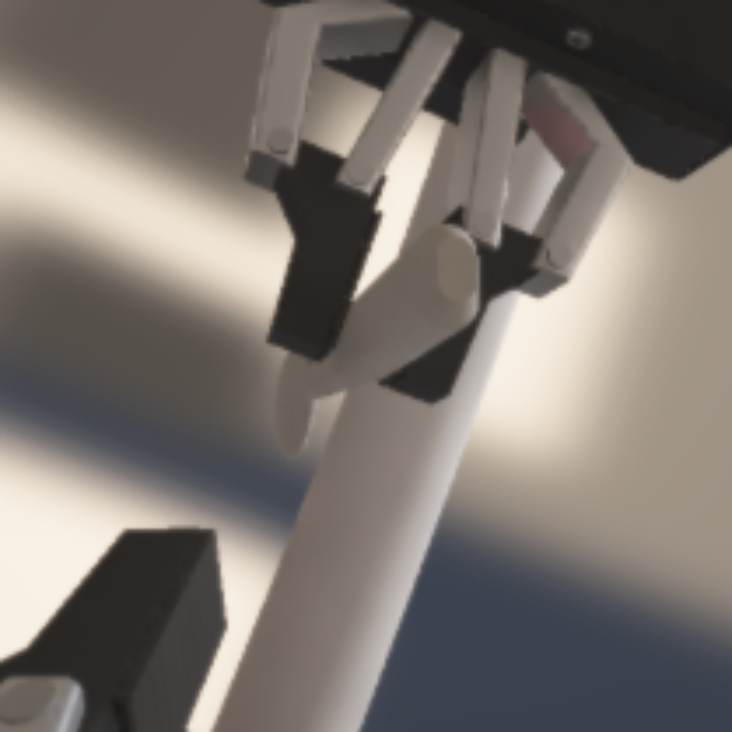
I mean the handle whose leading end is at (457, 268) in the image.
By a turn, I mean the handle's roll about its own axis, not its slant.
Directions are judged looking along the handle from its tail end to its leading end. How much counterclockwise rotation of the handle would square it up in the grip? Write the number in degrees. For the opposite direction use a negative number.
19
